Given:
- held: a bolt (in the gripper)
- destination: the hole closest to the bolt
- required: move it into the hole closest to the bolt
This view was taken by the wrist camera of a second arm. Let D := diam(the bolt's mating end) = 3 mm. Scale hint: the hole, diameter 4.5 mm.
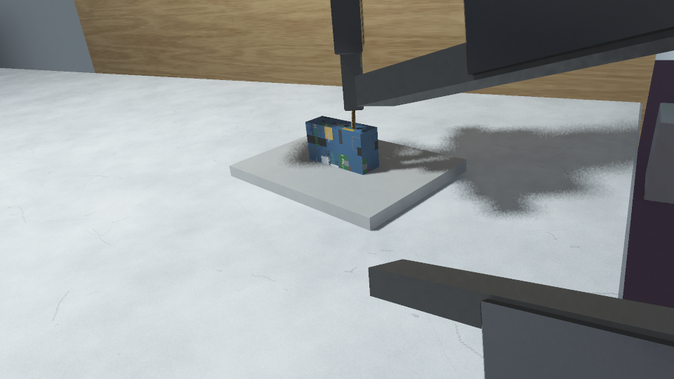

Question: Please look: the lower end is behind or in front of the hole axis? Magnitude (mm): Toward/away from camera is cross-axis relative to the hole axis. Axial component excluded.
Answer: Can't tell exactly from this view: probably between 5.0 mm in front and 5.0 mm behind. A closer look or another angle would help.
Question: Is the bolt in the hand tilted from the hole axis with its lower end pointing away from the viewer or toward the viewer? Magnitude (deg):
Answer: Unclear from this view: probably between 11.0 degrees toward and 30.0 degrees away. A closer look or another angle would help.
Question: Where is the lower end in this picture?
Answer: (353, 128)
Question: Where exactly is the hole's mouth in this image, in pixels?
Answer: (359, 128)
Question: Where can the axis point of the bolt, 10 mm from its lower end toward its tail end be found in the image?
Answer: (353, 114)
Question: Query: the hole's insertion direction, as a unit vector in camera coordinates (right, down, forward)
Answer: [0.08, 0.90, 0.42]
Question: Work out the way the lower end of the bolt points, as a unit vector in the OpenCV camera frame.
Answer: [0.04, 0.87, 0.48]
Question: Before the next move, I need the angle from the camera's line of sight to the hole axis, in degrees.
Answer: 72.0 degrees
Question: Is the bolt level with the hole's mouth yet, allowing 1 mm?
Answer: Yes
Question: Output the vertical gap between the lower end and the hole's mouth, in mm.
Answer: 0.3 mm
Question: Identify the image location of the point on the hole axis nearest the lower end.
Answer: (359, 128)
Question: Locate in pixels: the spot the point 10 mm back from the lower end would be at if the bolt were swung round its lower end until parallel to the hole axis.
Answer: (352, 114)
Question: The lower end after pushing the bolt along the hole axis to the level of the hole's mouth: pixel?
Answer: (353, 128)
